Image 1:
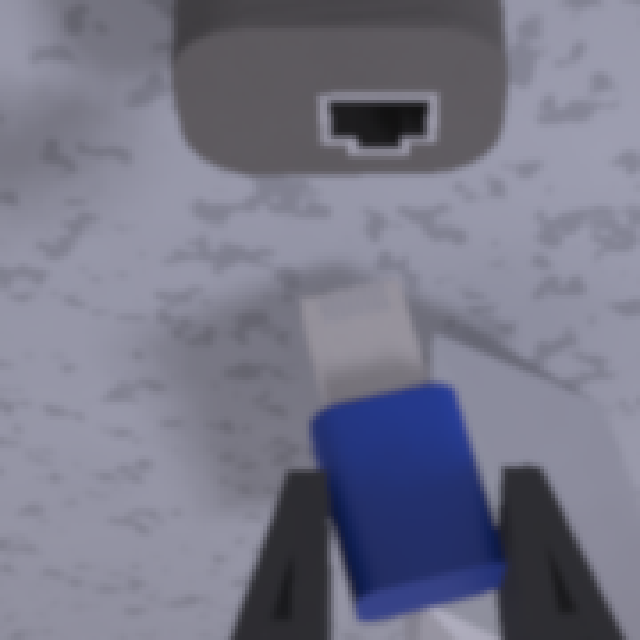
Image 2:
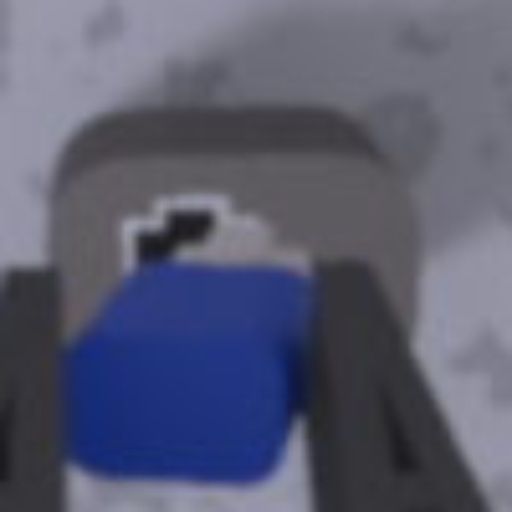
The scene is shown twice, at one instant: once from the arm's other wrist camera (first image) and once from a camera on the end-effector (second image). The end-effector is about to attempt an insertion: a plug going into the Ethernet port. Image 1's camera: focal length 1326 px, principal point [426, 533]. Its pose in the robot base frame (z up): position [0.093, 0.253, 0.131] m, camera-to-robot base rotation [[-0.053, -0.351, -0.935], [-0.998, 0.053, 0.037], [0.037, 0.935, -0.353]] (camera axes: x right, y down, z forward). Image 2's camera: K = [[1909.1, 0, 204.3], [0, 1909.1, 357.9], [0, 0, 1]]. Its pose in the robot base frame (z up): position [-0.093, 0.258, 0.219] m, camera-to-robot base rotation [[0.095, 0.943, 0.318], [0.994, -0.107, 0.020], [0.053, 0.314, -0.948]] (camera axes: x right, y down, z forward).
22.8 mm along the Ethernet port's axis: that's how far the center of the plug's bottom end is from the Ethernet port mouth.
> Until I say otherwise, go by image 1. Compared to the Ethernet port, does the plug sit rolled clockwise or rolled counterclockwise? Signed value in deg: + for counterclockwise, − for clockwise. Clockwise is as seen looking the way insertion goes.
-1
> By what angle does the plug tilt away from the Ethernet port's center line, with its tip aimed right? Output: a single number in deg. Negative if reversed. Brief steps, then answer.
Tip at [349, 301]
30 mm back along its center line: [414, 533]
If it were straight, that would be at [354, 539]
The difference has a component of 60.6 px right
At about 9.06 px/mm, that's 60.6 / 9.06 = 6.7 mm
Its rear end leans asin(6.7 / 30) = 13° that way, so its tip points left
So: -13
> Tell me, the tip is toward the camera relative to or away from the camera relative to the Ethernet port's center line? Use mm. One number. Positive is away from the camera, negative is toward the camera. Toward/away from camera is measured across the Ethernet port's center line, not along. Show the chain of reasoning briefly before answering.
Image 1: tip at [349, 301], Ethernet port at [378, 119]
Image 2: tip at [246, 281], Ethernet port at [192, 261]
Let g be the gap along the axis, d the offset away from image 1's camera, and s the offset to the right in image 1
s ≈ -4.0 mm
In image 1 it looks 20.5 mm out along the axis: 0.79 g + 0.62 d + 0.01 s = 20.5
In image 2 it looks 2.7 mm out along the axis: 0.27 g - 0.95 d - 0.15 s = 2.7
Solving: g = 22.7 mm, d = 4.2 mm
So: 4.2
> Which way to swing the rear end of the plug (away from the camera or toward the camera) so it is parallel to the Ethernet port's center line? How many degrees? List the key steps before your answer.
If it were straight, the plug would be seen about 59° from end-on
It's seen about 61° from end-on
Its rear end leans 61 - 59 = 2° away from the camera, so its tip points toward the camera
So: 2 degrees toward
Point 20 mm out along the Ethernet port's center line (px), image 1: [382, 261]
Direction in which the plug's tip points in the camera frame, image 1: [-0.26, -0.91, 0.32]
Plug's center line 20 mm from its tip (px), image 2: [209, 343]
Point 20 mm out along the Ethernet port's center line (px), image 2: [202, 317]
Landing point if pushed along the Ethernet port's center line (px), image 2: [229, 220]
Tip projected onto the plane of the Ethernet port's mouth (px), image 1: [346, 141]
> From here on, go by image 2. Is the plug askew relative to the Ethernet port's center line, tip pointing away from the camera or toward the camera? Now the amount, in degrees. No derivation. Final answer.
3 degrees away
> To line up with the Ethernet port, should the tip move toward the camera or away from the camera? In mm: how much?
3.3 mm away
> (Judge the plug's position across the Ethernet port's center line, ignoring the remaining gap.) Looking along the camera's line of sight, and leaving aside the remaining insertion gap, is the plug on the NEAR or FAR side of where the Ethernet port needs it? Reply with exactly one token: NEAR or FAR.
NEAR
